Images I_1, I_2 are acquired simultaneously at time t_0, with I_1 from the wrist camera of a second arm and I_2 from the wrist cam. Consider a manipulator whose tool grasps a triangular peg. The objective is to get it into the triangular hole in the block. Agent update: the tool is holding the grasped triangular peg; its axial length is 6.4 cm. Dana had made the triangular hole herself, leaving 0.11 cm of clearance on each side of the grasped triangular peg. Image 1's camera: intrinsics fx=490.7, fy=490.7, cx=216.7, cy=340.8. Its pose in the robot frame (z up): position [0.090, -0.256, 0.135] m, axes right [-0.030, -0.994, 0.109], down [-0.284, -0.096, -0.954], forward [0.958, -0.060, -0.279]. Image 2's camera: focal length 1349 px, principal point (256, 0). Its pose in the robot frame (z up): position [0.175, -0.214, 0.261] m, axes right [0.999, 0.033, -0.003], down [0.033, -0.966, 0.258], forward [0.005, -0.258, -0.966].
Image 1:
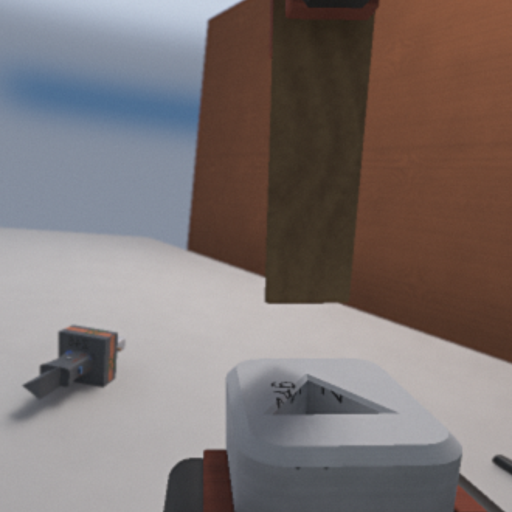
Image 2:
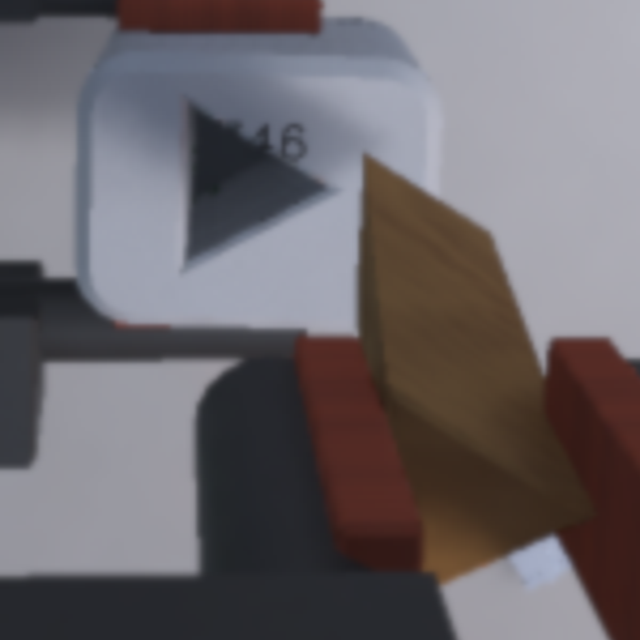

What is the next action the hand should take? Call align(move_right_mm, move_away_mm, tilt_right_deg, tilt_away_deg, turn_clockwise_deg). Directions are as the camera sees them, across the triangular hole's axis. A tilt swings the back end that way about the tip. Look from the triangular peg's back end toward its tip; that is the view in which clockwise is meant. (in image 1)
align(4.9, -19.1, -1, 4, -1)
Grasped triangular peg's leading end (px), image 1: (302, 298)
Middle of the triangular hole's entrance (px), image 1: (321, 398)
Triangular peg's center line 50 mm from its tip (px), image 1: (317, 30)
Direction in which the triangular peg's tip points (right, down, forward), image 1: [0.00, 0.94, 0.34]
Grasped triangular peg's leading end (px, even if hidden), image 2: (403, 225)
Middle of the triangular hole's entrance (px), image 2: (233, 187)
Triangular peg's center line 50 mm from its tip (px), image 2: (437, 421)
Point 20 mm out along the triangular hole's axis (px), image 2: (232, 238)
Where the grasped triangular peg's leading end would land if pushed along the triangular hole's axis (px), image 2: (389, 188)
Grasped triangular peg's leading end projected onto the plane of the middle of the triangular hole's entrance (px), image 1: (298, 364)
